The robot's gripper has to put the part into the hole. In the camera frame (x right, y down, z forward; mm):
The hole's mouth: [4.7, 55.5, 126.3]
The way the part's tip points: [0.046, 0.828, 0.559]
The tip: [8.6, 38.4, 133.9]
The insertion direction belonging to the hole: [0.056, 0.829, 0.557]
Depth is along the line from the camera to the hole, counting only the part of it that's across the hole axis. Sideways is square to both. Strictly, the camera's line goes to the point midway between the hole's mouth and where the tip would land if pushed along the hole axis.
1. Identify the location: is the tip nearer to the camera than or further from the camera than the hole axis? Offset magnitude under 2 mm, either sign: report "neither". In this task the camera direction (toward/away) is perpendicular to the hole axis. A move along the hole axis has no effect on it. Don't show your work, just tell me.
further

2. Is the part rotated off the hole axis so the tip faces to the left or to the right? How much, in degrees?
left, 1°

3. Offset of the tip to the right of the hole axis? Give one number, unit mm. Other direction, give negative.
4.4

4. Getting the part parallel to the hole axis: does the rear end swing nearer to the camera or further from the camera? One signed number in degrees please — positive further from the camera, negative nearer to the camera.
0
